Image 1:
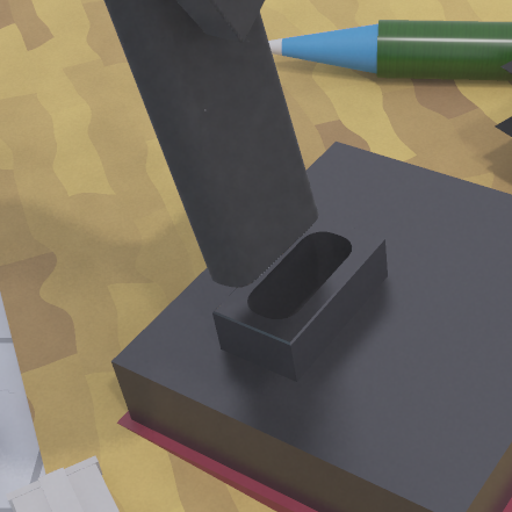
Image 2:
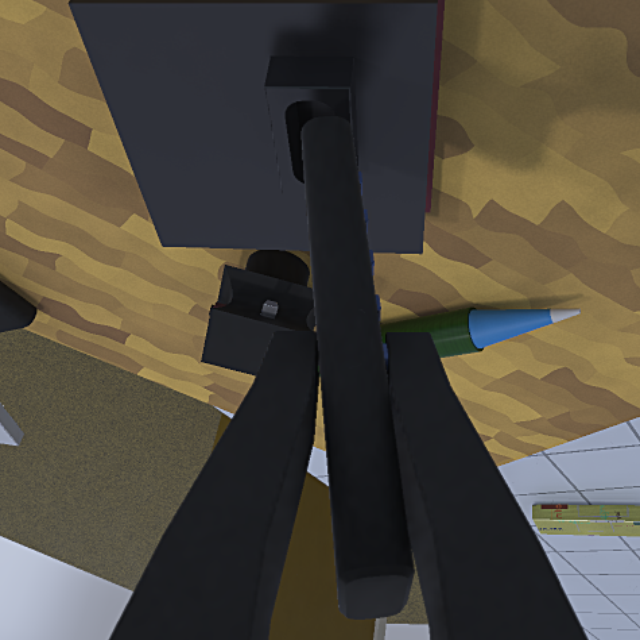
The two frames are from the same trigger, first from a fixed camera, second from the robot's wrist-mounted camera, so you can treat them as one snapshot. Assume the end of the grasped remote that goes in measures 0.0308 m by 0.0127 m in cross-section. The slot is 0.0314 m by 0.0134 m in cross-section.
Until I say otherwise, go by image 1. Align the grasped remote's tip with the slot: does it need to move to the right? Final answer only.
Yes
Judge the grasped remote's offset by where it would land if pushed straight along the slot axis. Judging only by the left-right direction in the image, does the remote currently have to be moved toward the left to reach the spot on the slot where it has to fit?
No
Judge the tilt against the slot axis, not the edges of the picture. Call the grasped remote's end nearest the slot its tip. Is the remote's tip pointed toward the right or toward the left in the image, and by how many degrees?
Toward the right, 7°
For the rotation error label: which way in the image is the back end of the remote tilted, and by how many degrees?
Left, 7°
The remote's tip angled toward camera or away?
toward
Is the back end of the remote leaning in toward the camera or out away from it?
away
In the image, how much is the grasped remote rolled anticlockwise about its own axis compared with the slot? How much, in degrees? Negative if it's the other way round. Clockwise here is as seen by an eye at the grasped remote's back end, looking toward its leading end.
-2
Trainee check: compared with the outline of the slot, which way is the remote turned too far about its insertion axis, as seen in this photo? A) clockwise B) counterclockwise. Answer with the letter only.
A
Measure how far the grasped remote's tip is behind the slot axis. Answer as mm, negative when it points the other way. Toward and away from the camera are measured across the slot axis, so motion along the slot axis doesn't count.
0
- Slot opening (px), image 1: [300, 273]
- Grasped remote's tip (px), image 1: [267, 248]
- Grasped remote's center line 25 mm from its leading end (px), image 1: [235, 154]
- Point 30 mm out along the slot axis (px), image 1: [284, 168]
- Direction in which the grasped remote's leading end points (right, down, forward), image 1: [0.23, 0.74, 0.63]
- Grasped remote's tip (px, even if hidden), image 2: [327, 158]
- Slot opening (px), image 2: [313, 145]
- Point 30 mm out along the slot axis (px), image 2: [301, 230]
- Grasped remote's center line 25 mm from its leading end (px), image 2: [335, 232]
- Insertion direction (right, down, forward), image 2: [0.08, -0.80, 0.59]
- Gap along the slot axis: 9 mm
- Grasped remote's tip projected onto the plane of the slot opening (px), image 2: [330, 133]
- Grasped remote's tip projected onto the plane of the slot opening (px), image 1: [272, 278]
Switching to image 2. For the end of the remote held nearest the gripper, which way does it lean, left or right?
right
